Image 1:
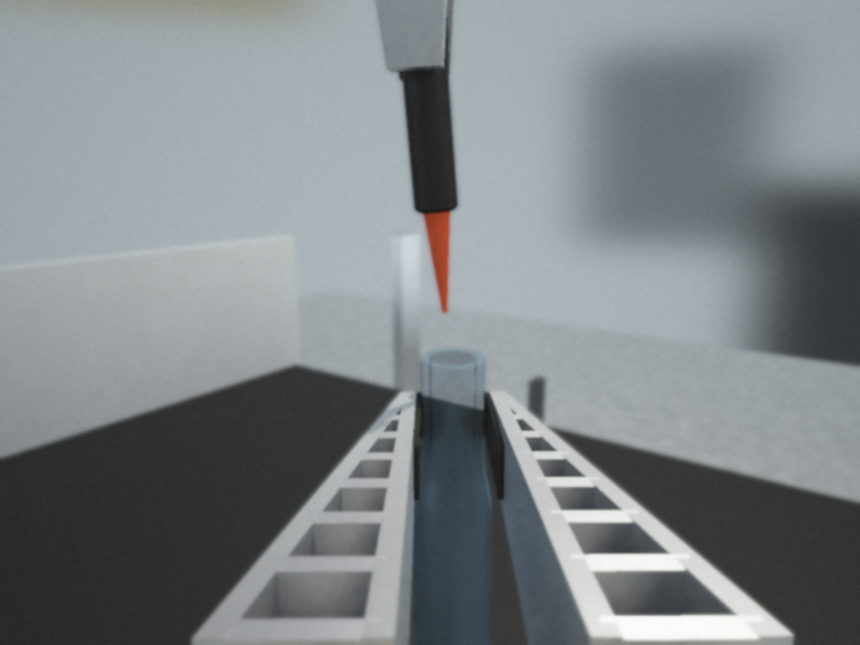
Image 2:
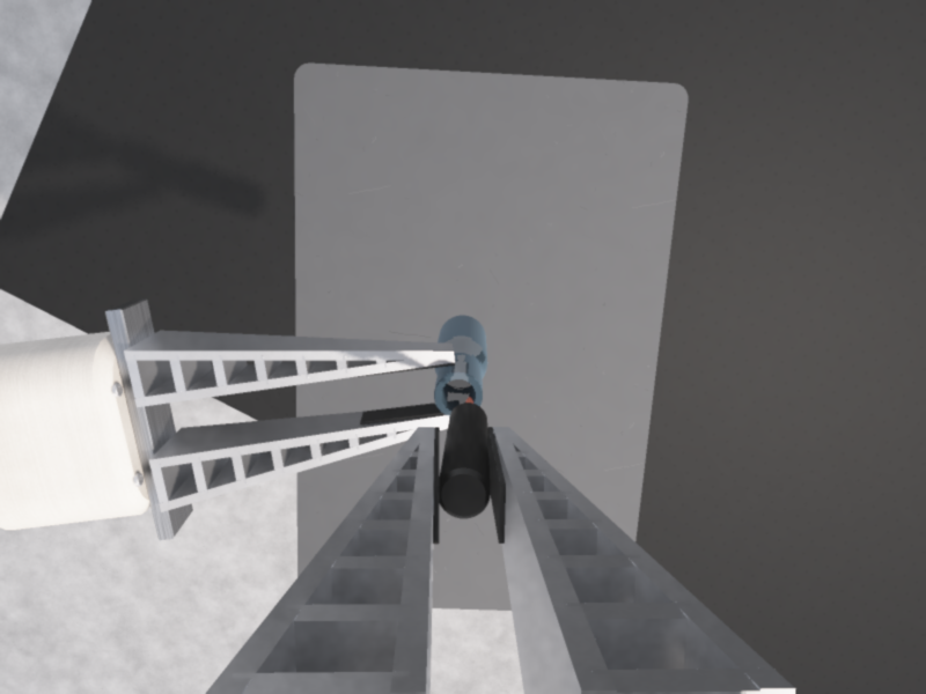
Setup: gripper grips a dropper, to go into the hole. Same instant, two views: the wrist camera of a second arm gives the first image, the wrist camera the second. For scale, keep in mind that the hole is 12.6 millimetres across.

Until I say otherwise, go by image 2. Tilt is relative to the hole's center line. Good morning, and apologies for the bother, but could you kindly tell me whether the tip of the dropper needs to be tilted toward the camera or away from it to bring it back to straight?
Toward
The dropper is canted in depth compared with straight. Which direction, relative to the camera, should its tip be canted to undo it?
Toward the camera
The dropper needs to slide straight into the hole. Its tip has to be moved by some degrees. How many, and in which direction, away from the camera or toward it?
5 degrees, toward the camera.
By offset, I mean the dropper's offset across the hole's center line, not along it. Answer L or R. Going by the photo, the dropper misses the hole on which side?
R
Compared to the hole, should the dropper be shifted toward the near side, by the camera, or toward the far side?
Toward the far side, 2.7 mm.
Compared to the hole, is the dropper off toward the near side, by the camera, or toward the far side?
Toward the near side, 2.7 mm.
